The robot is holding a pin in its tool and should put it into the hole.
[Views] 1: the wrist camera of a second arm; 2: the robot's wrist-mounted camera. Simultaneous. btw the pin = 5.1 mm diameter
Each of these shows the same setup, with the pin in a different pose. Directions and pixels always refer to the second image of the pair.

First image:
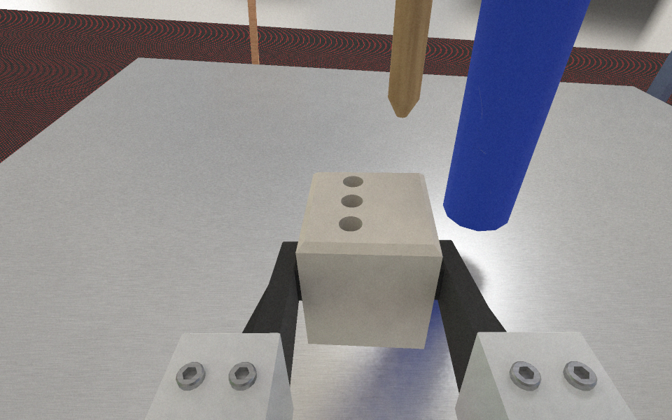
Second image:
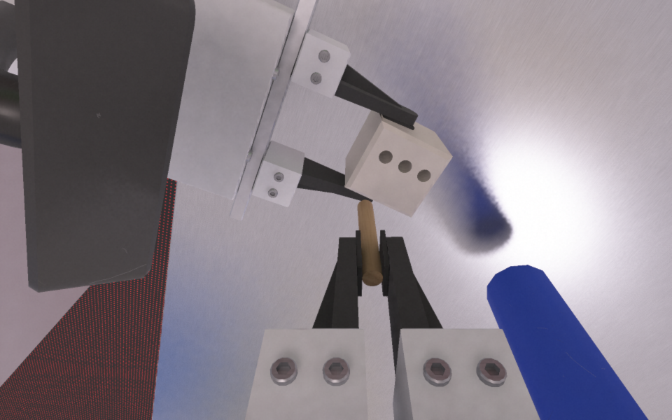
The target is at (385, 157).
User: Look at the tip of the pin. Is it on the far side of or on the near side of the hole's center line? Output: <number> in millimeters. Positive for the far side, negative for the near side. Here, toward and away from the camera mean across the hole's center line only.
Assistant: 4

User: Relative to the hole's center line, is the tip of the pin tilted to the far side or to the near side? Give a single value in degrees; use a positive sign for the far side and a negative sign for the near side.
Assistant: -2

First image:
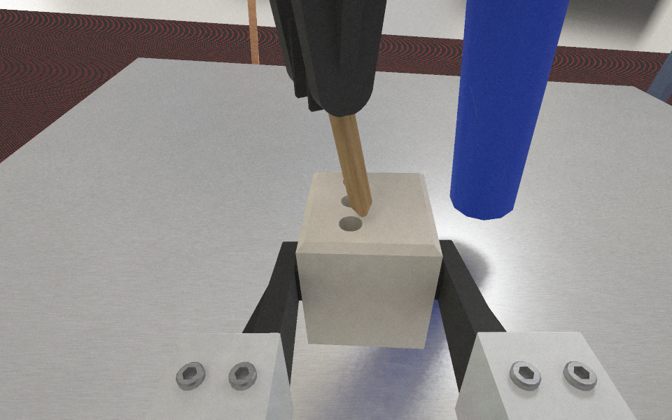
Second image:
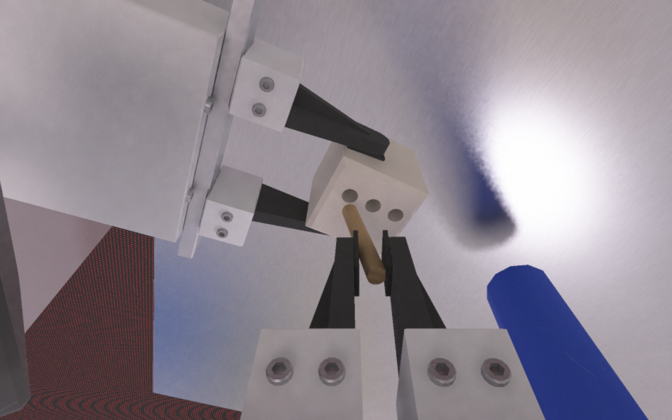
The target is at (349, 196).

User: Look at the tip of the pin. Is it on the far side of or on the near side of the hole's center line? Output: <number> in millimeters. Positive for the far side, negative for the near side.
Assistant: 3

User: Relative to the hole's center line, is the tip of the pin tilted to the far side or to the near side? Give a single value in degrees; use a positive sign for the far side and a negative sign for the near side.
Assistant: 7
